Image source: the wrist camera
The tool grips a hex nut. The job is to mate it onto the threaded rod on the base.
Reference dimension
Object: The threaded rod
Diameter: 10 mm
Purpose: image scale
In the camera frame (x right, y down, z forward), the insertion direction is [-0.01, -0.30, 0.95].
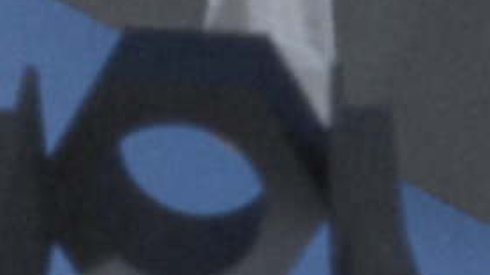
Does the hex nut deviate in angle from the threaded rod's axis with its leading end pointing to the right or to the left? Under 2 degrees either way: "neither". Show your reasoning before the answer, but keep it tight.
Leading end at [199, 142]
10 mm back along its center line: [172, 218]
If it were straight, that would be at [189, 222]
The difference has a component of 17.1 px to the left
At about 17.02 px/mm, that's 17.1 / 17.02 = 1.0 mm
Its tail end leans asin(1.0 / 10) = 6° that way, so its leading end points to the right
So: right
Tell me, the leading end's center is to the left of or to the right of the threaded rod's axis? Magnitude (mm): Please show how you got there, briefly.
Leading end at [199, 142], threaded rod at [265, 100]
Gap along the axis ≈ 4.8 mm
Pushed straight on, it lands at [203, 108]
Its miss has a component of 60.5 px to the left
Scale that way ≈ 14.64 px/mm
Offset = 60.5 / 14.64 = 4.1 mm
So: 4.1 mm left
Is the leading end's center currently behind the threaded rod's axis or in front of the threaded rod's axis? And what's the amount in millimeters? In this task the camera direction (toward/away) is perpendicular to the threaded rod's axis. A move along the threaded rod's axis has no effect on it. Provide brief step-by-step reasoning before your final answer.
Leading end at [199, 142], threaded rod at [265, 100]
Gap along the axis ≈ 4.8 mm
Pushed straight on, it lands at [203, 108]
Its miss has a component of 12.9 px away from the viewer
Scale that way ≈ 13.28 px/mm
Offset = 12.9 / 13.28 = 1.0 mm
So: 1.0 mm behind
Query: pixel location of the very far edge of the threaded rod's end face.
[259, 163]
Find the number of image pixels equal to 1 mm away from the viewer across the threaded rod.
13.3
